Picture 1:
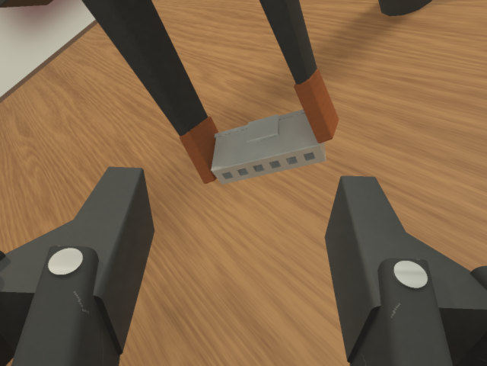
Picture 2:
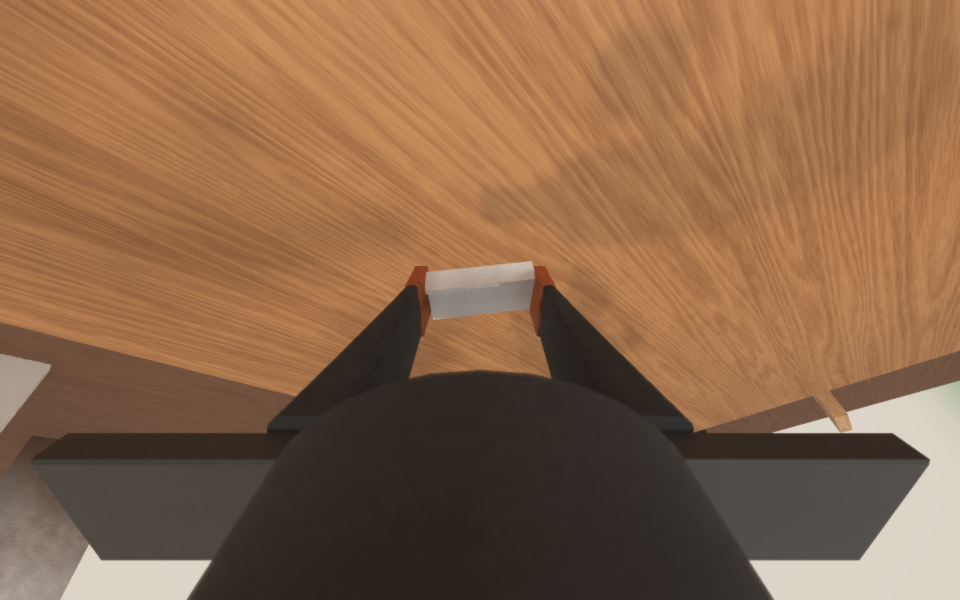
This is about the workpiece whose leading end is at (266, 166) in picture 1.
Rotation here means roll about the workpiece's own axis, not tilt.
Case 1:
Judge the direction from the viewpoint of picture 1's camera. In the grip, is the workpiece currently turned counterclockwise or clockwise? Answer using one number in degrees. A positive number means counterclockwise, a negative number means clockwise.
-8
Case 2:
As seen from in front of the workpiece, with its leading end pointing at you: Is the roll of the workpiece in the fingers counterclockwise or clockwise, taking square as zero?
clockwise
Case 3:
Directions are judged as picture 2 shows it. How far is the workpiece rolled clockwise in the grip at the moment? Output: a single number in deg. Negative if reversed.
-8
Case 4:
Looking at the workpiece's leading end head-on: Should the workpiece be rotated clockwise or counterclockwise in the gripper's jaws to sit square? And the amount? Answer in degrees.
8° counterclockwise
